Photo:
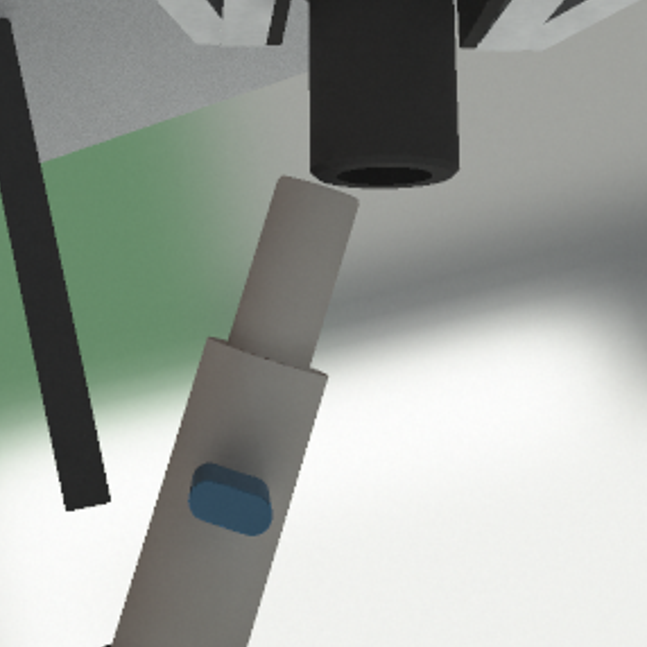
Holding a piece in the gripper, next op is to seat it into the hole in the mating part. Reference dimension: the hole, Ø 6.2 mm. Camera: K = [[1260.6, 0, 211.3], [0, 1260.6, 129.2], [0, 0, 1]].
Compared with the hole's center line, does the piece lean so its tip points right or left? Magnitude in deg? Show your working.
Tip at (319, 187)
20 mm back along its center line: (226, 491)
If it were straight, that would be at (322, 511)
The difference has a component of 97.6 px left
At about 16.16 px/mm, that's 97.6 / 16.16 = 6.0 mm
Its tail end leans asin(6.0 / 20) = 17° that way, so its tip points right
Answer: 17° right

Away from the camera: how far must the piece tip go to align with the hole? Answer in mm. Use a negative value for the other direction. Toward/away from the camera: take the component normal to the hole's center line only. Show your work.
Tip at (319, 187), hole at (384, 176)
Gap along the axis ≈ 1.0 mm
Pushed straight in, it lands at (319, 173)
Its miss has a component of 3.9 px closer to the camera
Scale that way ≈ 2.97 px/mm
Offset = 3.9 / 2.97 = 1.3 mm
Answer: +1.3

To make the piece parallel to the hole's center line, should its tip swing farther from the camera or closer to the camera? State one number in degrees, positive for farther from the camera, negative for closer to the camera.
+5

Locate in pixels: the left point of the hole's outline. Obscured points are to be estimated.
(336, 176)

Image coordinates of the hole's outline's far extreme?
(383, 185)

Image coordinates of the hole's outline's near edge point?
(385, 166)

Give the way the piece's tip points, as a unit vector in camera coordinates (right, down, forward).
[0.30, -0.95, 0.10]

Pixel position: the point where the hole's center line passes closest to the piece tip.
(384, 191)
